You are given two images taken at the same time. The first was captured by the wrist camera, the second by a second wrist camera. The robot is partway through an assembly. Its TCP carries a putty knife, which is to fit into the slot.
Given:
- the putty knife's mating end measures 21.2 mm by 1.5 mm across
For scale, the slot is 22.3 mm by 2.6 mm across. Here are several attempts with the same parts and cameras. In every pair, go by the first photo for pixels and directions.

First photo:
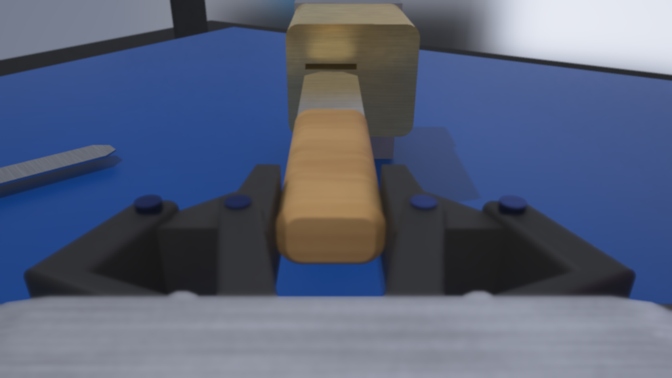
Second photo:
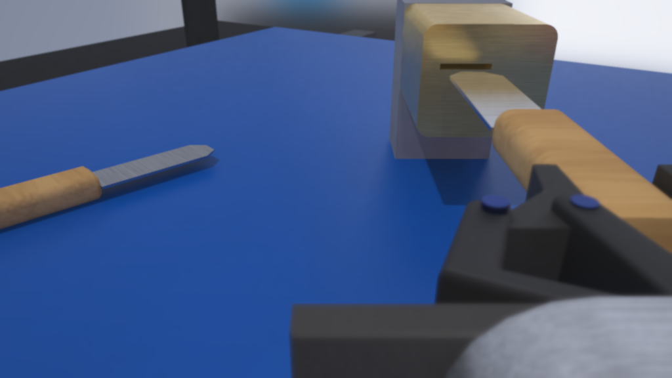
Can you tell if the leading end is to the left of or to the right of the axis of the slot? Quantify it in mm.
0.0 mm

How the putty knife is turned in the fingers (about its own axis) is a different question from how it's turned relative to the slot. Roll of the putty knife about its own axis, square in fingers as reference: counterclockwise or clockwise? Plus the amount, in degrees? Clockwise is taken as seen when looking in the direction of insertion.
0°

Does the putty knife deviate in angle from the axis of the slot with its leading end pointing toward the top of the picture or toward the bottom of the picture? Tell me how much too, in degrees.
0°

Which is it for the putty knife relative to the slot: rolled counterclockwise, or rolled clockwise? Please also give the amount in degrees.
0°

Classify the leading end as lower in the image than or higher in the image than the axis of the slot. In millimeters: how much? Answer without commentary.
0.0 mm

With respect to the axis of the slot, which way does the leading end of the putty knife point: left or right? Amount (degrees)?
0°

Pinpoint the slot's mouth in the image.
x=331, y=66

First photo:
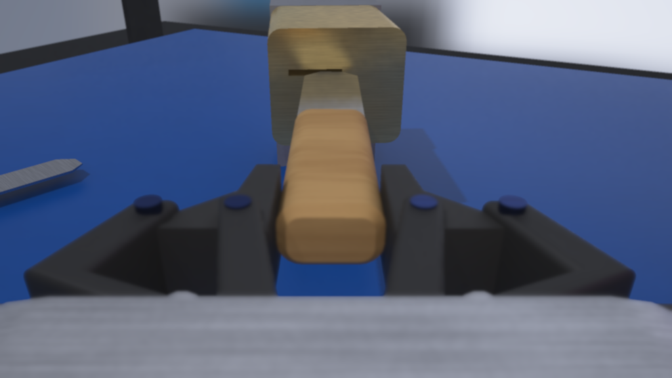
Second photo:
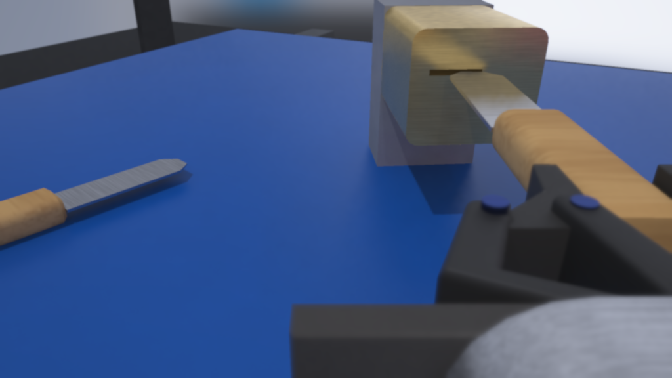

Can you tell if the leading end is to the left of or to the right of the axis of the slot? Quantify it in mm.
Right, 6.4 mm

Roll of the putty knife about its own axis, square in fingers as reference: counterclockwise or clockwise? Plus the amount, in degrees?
0°

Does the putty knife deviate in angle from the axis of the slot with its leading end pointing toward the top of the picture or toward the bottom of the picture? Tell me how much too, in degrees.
0°

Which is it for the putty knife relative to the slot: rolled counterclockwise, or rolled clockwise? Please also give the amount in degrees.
0°

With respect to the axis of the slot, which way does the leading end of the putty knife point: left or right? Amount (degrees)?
Right, 5°

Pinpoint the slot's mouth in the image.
x=315, y=72

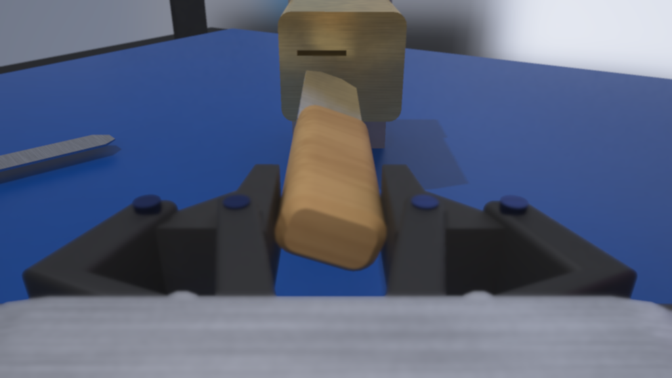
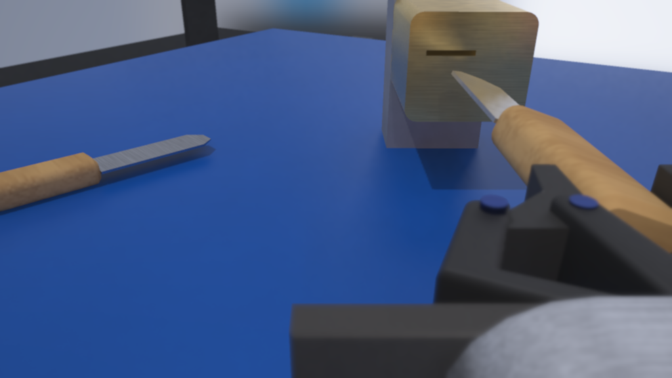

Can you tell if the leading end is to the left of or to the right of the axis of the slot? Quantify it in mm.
Right, 4.2 mm

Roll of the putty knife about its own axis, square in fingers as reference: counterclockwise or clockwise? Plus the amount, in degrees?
Clockwise, 19°

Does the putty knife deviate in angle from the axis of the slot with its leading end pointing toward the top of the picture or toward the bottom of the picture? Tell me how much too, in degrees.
0°

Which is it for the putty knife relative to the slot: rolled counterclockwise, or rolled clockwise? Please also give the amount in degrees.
Clockwise, 19°

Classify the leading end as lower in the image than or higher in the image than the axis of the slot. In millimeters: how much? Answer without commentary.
Lower, 5.0 mm

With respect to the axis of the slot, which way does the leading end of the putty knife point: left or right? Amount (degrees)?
0°

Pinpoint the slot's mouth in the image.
x=321, y=53

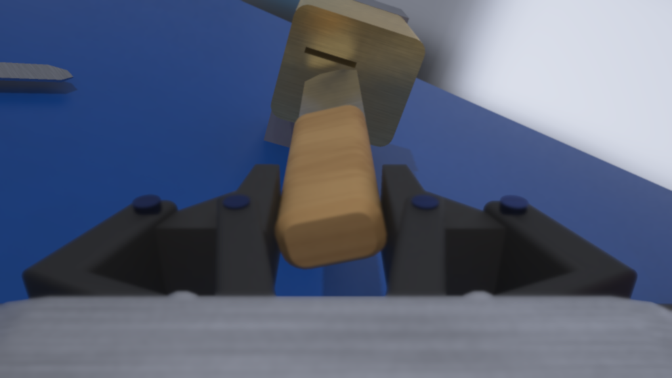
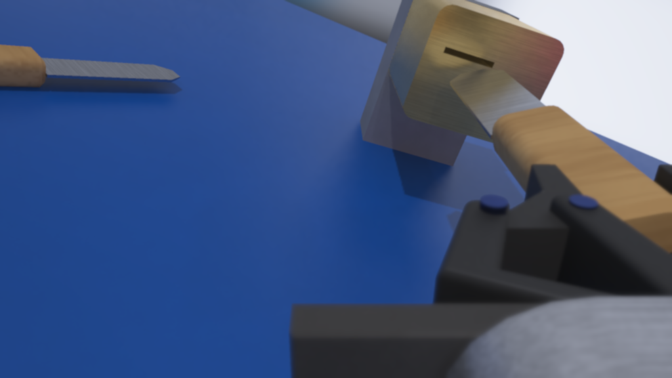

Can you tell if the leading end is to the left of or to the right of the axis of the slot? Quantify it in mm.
Right, 0.2 mm

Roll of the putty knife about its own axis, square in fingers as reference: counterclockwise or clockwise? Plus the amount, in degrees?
Counterclockwise, 13°

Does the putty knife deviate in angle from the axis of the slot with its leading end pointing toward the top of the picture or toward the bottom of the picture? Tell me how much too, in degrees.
0°

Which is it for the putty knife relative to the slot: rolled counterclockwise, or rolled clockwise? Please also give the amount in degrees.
Counterclockwise, 30°

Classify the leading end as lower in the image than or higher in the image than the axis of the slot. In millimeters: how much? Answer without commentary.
Lower, 4.8 mm

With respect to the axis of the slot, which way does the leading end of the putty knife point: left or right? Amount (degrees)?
0°

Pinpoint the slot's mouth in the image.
x=330, y=57

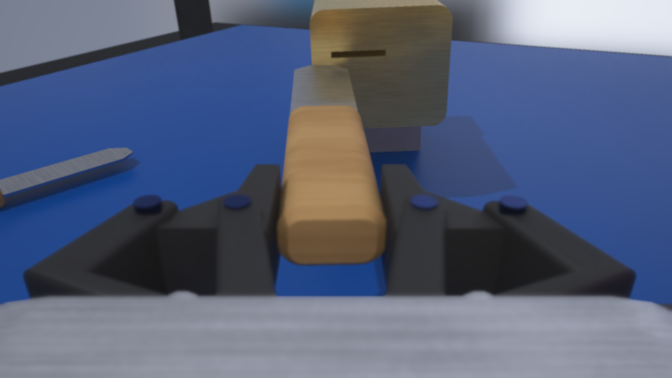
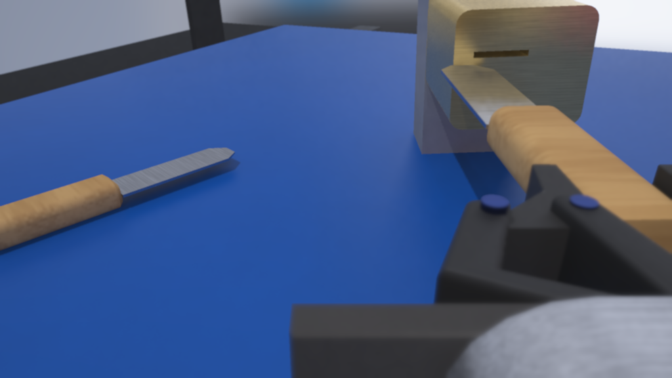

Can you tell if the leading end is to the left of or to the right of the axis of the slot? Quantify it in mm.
Left, 15.4 mm

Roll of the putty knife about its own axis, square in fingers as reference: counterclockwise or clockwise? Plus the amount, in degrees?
0°

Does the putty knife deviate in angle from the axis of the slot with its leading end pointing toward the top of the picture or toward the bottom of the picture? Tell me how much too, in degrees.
Up, 1°

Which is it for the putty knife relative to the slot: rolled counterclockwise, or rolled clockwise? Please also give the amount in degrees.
Clockwise, 2°

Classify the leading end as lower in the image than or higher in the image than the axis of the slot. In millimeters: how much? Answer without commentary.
Lower, 4.8 mm

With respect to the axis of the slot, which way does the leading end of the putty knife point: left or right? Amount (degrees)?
Left, 2°

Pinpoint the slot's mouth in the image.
x=358, y=53

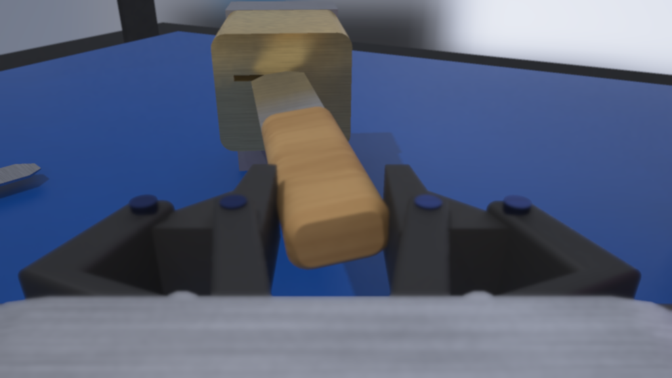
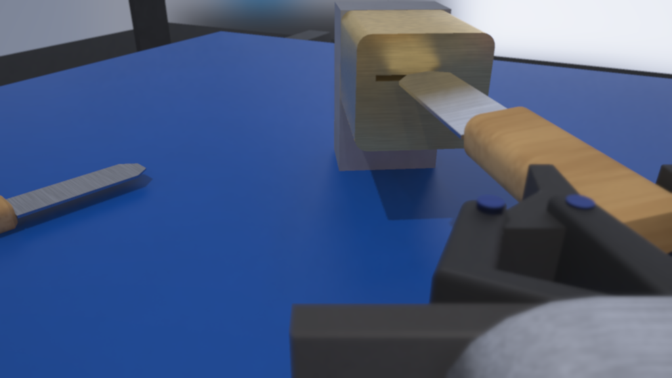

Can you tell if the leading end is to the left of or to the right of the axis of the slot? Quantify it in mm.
Right, 6.1 mm

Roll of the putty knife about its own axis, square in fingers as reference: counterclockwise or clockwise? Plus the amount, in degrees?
Counterclockwise, 7°

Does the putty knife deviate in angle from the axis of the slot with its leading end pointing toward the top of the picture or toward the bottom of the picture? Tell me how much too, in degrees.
0°

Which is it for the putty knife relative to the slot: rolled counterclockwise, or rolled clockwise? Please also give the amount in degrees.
Counterclockwise, 7°

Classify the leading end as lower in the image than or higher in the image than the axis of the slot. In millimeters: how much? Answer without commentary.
Higher, 1.7 mm

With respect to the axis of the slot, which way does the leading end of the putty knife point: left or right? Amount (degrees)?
Left, 6°

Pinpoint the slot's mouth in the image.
x=261, y=77
